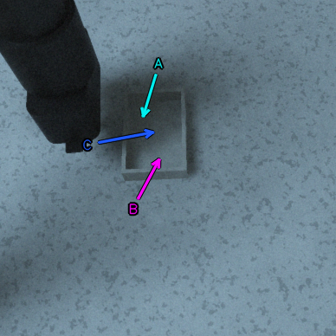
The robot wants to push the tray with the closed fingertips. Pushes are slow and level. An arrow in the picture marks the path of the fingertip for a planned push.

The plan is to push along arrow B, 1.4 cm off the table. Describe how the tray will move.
It slides, and turns counterclockwise by about 10° (seen from above).
